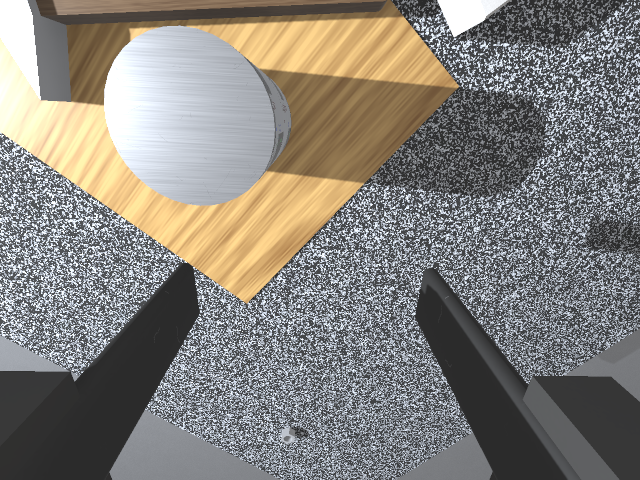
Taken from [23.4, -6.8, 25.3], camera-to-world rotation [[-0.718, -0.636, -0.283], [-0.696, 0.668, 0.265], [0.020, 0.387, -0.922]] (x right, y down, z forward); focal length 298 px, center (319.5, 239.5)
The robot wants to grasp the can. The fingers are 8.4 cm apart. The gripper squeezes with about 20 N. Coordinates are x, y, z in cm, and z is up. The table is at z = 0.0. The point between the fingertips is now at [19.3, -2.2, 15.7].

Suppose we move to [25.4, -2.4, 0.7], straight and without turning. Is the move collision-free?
No
